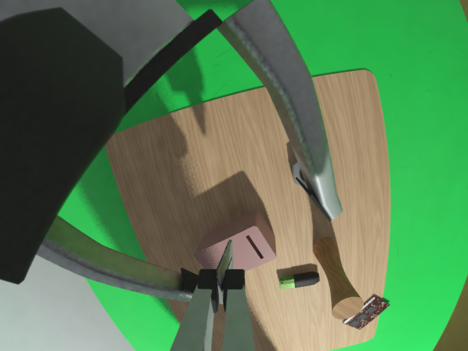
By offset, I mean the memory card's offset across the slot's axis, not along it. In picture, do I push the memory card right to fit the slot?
Yes
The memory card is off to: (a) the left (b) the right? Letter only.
a
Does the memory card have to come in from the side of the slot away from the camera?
No
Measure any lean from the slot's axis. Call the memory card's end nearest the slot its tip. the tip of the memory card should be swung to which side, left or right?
left
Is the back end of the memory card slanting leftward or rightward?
It slants leftward.
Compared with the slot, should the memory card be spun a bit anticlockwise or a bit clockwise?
anticlockwise
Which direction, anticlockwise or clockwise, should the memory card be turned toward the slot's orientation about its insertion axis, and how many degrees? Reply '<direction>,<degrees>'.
anticlockwise,30
